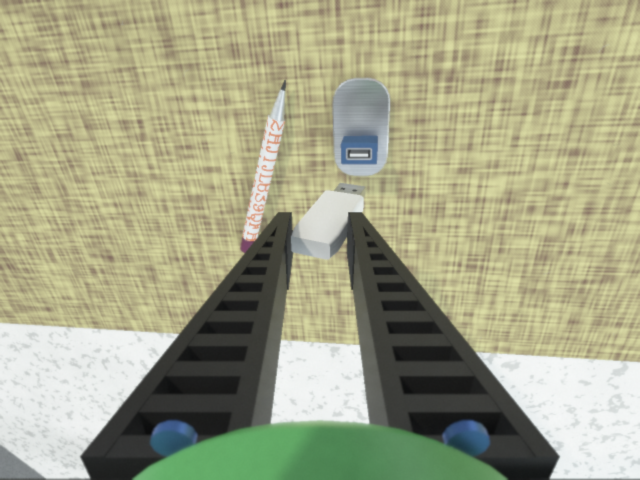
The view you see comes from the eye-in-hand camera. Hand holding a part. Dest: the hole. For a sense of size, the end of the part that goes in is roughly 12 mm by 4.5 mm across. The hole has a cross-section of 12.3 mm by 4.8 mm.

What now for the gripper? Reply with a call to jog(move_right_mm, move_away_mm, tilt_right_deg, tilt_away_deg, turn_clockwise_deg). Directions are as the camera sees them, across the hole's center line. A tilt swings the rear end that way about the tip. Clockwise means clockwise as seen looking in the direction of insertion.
jog(-0.4, -3.0, 12, -5, -2)
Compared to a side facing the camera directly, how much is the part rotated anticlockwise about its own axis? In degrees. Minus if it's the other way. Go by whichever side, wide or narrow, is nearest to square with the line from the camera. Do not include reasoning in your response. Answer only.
31
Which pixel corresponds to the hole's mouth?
(358, 154)
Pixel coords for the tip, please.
(352, 188)
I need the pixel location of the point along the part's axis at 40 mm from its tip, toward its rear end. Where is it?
(319, 234)
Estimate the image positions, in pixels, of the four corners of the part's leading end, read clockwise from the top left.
(339, 182), (365, 186), (365, 195), (339, 191)
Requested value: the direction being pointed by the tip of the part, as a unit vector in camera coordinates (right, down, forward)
[0.36, -0.51, 0.78]
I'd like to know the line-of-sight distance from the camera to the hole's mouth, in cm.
21.0 cm
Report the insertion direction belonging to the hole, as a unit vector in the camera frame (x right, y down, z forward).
[0.15, -0.49, 0.86]
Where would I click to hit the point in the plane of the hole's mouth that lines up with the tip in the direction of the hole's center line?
(358, 159)
